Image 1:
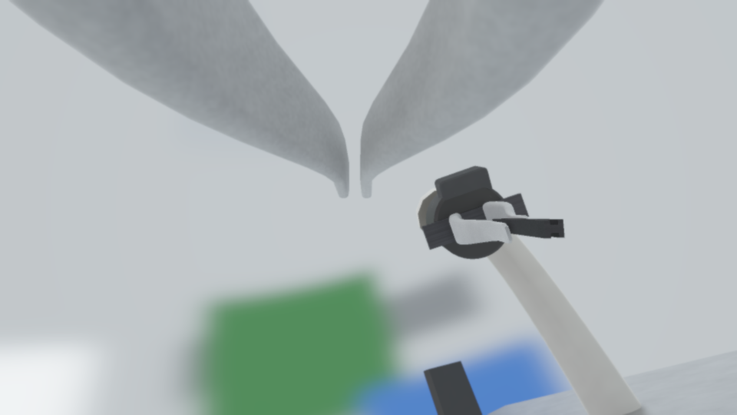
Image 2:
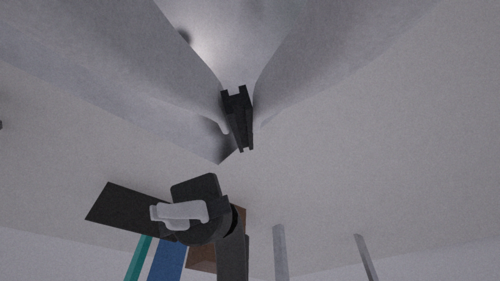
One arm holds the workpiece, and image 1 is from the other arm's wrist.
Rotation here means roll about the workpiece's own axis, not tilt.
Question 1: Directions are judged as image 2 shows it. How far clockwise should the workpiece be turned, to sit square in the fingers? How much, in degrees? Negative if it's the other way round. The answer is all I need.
16
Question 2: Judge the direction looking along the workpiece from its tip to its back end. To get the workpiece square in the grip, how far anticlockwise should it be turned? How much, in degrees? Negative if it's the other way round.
16
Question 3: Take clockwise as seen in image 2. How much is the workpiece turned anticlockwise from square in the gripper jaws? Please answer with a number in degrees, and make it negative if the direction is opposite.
16
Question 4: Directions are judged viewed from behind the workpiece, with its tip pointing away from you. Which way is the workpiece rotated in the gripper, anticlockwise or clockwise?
Anticlockwise
